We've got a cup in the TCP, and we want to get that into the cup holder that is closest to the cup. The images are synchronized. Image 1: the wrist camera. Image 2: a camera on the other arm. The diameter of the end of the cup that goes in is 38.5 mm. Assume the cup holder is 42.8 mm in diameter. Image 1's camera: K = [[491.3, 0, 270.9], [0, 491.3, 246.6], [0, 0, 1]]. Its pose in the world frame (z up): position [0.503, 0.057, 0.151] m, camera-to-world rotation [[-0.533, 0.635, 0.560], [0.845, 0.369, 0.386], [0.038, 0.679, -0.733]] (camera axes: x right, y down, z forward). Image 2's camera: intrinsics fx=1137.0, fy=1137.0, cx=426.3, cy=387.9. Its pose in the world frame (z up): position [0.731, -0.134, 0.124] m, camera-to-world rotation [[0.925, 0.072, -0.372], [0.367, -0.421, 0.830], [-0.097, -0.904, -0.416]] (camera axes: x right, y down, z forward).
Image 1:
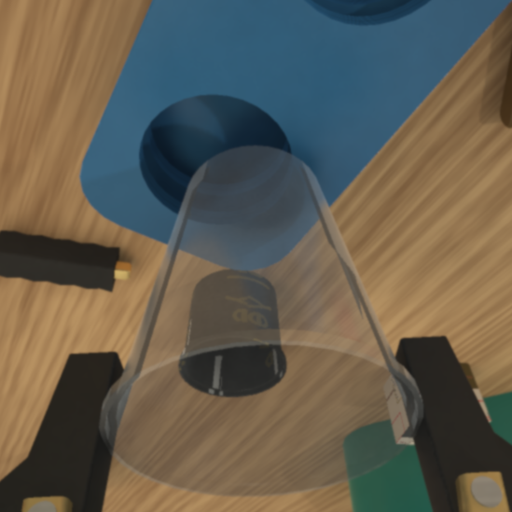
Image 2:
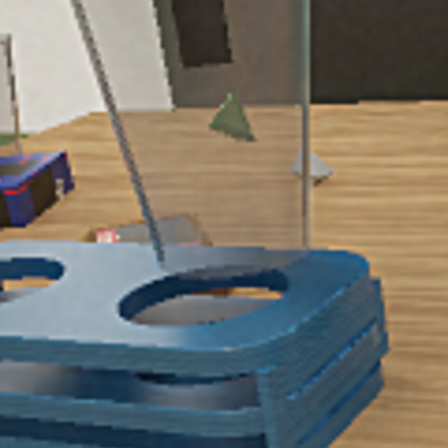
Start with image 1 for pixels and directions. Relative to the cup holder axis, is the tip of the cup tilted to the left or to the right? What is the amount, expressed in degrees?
Left, 1°
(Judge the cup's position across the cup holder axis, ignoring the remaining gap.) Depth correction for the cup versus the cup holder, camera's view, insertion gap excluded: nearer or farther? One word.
nearer
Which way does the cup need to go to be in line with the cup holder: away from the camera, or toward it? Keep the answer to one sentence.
It needs to go toward the camera.
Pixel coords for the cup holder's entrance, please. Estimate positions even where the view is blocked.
(216, 166)
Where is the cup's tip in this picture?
(254, 204)
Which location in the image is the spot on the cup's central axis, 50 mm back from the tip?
(260, 351)
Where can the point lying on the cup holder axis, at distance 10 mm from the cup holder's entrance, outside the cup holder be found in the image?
(215, 187)
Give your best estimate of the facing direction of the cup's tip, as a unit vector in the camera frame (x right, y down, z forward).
[-0.05, -0.68, 0.73]
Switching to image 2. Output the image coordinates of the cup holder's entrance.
(204, 294)
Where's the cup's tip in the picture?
(236, 254)
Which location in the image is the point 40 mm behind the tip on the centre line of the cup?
(209, 94)
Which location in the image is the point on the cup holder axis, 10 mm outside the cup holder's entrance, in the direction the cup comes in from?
(196, 255)
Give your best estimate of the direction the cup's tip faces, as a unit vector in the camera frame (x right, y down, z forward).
[0.09, 0.91, 0.40]
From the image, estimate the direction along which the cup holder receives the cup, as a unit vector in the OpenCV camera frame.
[0.10, 0.90, 0.42]
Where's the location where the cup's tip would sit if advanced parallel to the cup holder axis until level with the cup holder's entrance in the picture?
(239, 275)
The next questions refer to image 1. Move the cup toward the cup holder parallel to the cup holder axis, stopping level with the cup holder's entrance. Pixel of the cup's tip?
(254, 192)
